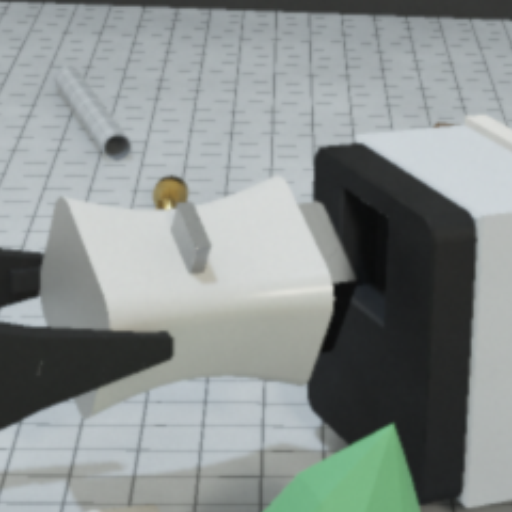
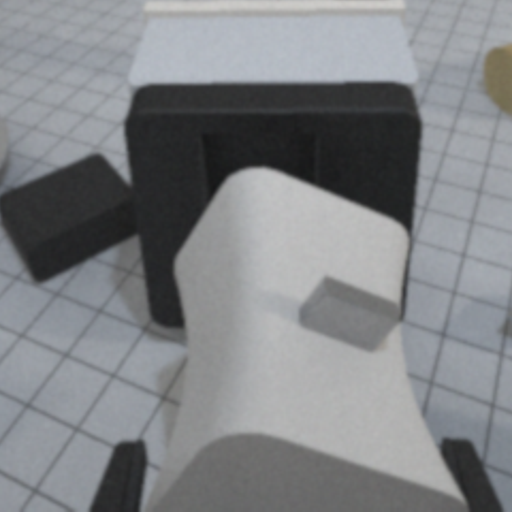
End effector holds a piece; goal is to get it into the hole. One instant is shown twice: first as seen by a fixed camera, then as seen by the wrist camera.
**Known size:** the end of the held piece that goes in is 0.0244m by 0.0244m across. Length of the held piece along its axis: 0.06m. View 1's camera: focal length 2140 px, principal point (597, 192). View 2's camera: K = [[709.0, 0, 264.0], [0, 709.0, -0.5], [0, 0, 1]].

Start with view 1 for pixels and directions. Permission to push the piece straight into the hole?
No. Twist the piece 29° counterclockwise, as seen from its back end. Move the piece 3.9 mm up in the image and 5.5 mm away from the camera. Then guide it straight in.

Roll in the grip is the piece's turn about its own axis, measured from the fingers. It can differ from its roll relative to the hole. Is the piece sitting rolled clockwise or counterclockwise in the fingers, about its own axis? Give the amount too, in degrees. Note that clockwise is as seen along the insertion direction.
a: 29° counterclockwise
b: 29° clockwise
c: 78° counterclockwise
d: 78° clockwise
b
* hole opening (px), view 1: (361, 255)
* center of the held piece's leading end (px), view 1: (328, 276)
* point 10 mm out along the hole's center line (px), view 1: (322, 259)
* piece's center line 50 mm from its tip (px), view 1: (116, 302)
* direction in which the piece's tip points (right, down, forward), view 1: [0.85, -0.09, 0.51]
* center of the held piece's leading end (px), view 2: (289, 221)
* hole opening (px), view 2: (259, 180)
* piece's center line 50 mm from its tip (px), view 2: (295, 462)
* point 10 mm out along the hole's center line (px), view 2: (258, 212)
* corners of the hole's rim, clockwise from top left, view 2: (201, 136), (315, 135), (314, 221), (208, 221)
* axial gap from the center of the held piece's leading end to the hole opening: 11.3 mm
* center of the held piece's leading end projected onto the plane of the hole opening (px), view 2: (288, 185)
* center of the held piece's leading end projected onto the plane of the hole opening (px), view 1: (373, 270)
